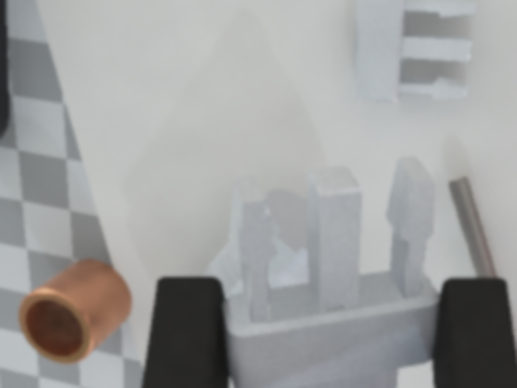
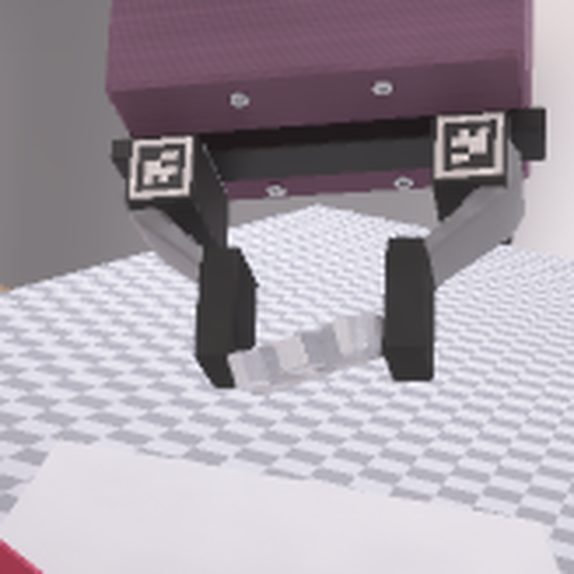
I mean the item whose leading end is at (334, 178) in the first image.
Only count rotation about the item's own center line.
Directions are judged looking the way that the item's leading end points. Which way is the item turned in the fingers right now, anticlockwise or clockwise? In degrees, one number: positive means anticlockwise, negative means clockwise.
-15
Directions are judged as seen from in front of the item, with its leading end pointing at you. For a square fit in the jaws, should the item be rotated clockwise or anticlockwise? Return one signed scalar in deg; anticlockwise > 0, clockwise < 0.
-15
